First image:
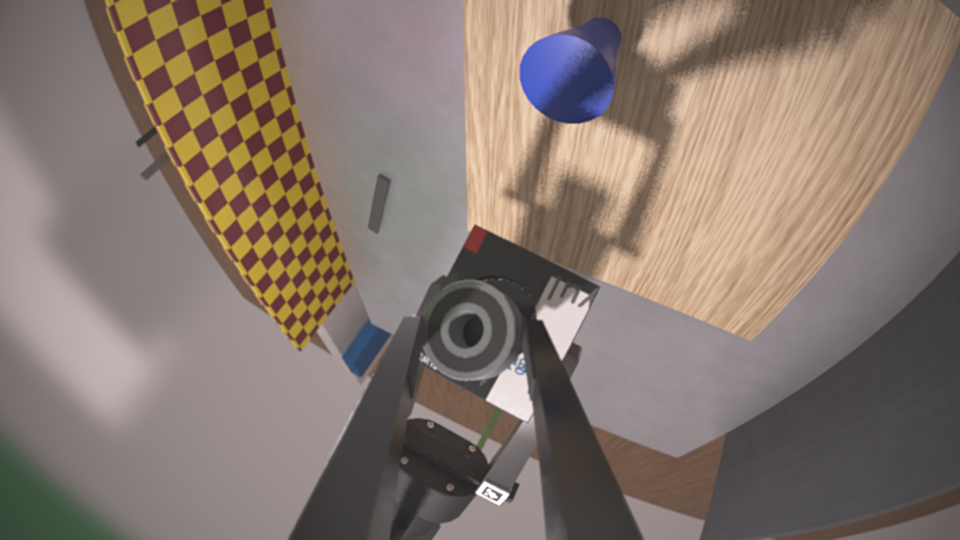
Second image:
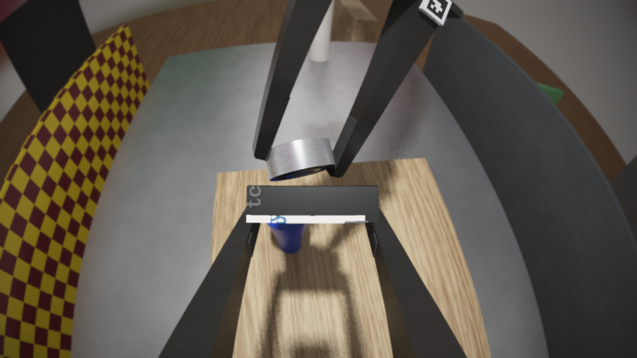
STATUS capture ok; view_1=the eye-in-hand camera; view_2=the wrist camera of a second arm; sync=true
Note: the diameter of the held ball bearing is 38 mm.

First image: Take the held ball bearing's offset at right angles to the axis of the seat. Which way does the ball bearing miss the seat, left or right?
left
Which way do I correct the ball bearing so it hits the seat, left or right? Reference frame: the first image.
right
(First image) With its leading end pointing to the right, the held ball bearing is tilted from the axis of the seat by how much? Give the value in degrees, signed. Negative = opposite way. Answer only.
11
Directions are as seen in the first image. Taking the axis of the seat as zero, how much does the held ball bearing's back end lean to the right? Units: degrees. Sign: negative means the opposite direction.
-11
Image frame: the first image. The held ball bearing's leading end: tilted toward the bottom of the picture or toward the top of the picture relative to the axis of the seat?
down
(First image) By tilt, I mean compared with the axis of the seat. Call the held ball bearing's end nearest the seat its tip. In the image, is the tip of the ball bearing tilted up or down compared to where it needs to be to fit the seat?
down
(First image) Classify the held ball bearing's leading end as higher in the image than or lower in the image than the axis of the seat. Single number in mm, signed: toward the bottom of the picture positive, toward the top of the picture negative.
5.3
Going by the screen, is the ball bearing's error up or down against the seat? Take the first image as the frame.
The error is down on the screen.
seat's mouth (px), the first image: (492, 320)
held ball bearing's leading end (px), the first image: (479, 332)
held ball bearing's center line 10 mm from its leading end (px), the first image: (470, 330)
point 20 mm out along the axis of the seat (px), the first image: (486, 320)
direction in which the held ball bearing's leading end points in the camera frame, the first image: [0.36, 0.22, 0.91]
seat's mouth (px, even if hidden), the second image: (305, 188)
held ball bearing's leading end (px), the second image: (302, 173)
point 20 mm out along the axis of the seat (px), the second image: (305, 154)
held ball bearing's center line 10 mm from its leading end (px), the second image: (298, 156)
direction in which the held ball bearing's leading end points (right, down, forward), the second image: [0.23, 0.97, -0.08]
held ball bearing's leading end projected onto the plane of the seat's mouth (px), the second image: (302, 187)
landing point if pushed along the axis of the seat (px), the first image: (481, 332)
